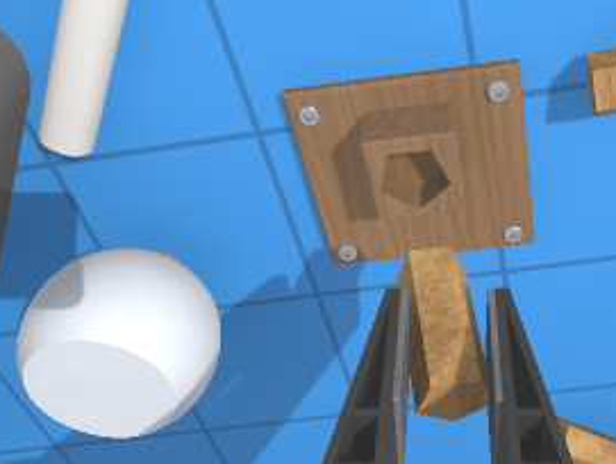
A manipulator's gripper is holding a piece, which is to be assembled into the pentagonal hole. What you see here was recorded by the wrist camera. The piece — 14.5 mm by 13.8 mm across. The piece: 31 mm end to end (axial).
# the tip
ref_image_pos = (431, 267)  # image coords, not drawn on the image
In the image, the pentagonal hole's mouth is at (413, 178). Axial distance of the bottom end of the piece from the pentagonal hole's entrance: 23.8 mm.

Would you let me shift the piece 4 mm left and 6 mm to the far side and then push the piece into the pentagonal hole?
No. That move goes the wrong way. Swing the piece's back end 9 degrees left and 11 degrees to the near side, pivoting on its tip. Roll it 8 degrees counterclockwise, as seen from its back end. Move the piece 4 mm left and 6 mm to the near side. Then guide it straight in.

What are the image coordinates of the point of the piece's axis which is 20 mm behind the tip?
(446, 350)

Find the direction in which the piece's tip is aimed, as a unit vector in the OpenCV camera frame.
[-0.16, -0.75, 0.65]

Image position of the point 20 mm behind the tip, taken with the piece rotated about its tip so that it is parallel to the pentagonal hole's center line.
(430, 338)

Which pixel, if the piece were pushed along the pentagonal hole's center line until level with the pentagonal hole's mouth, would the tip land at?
(432, 200)
